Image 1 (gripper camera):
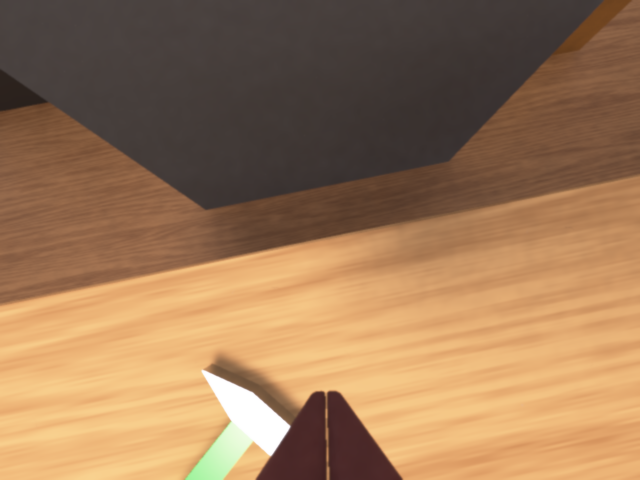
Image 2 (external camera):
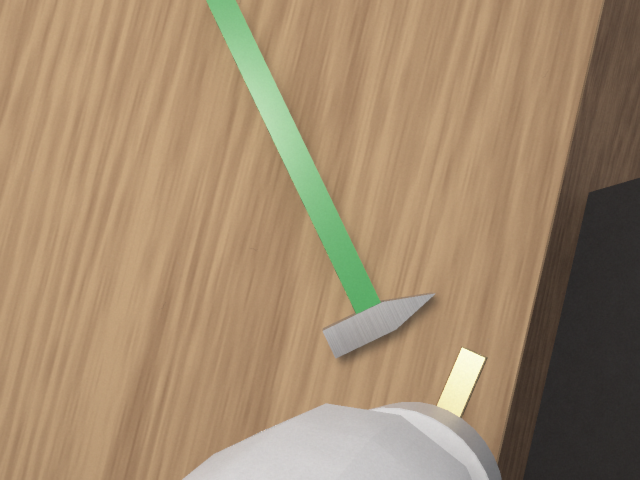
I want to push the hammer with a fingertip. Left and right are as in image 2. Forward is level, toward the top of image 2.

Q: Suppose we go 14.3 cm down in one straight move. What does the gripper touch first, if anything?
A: The table
